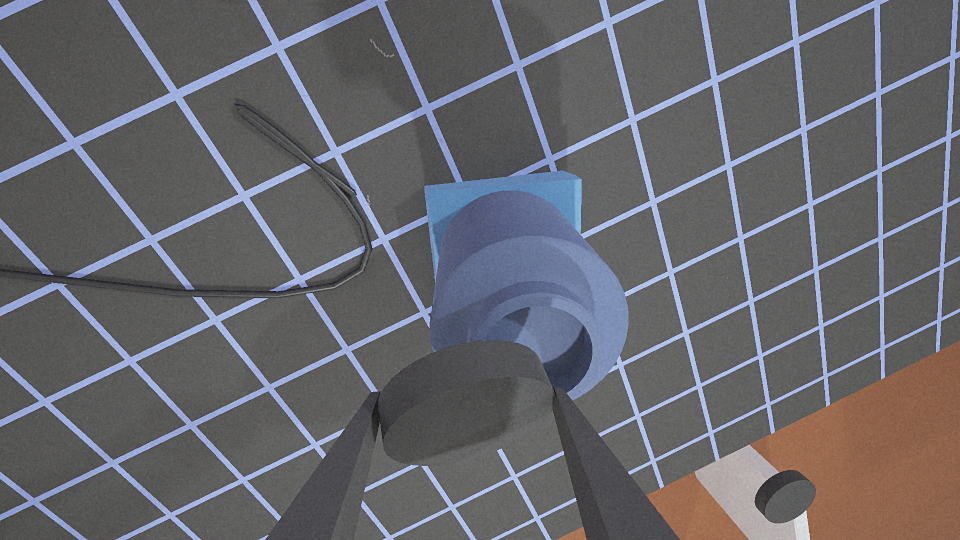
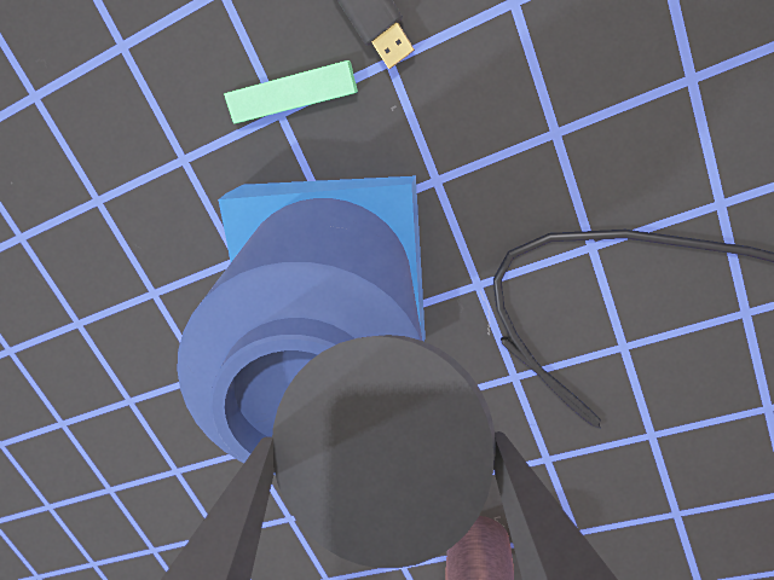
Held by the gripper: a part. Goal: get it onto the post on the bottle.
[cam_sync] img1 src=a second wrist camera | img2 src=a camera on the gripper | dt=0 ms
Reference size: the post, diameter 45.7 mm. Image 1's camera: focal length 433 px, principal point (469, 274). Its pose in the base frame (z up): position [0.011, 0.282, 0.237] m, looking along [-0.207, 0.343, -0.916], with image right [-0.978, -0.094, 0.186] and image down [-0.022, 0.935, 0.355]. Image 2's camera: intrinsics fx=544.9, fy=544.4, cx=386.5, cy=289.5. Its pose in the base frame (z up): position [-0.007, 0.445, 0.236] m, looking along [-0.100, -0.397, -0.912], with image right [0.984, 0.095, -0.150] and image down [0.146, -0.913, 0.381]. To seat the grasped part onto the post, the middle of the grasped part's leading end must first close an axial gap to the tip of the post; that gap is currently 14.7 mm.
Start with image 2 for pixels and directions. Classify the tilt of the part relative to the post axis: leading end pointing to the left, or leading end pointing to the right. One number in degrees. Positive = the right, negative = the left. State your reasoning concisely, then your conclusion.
Leading end at (389, 439)
10 mm back along its center line: (379, 449)
If it were straight, that would be at (390, 467)
The difference has a component of 13.0 px to the left
At about 4.46 px/mm, that's 13.0 / 4.46 = 2.9 mm
Its rear end leans asin(2.9 / 10) = 17° that way, so its leading end points to the right
Final answer: 17
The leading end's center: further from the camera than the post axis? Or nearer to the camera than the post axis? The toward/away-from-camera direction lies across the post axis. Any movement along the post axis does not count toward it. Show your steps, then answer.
Image 2: leading end at (389, 439), post at (295, 412)
Image 1: leading end at (462, 390), post at (536, 356)
Let g be the gap along the axis, d the offset away from image 2's camera, and s the offset to the right in image 2
s ≈ 24.3 mm
In image 2 it looks 1.7 mm out along the axis: 0.58 g + 0.81 d - 0.11 s = 1.7
In image 1 it looks 3.8 mm out along the axis: 0.56 g - 0.76 d - 0.34 s = 3.8
Solving: g = 14.6 mm, d = -5.1 mm
Final answer: nearer
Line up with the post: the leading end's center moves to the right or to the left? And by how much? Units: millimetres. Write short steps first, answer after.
Leading end at (389, 439), post at (295, 412)
Gap along the axis ≈ 14.7 mm
Pushed straight on, it lands at (388, 404)
Its miss has a component of 91.4 px to the right
Scale that way ≈ 3.76 px/mm
Offset = 91.4 / 3.76 = 24.3 mm
Final answer: left, 24.3 mm
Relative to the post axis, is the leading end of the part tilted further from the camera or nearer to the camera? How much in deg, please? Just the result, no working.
further, 23°
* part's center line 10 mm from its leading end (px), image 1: (470, 420)
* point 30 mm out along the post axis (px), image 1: (554, 417)
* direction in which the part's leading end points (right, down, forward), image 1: [-0.26, -0.71, 0.66]
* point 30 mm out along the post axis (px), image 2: (276, 493)
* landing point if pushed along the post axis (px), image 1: (462, 362)
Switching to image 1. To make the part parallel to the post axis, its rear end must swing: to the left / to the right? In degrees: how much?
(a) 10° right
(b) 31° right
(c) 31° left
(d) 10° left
d
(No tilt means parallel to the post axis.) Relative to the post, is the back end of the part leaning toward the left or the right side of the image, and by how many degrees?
Toward the right side, 10 degrees
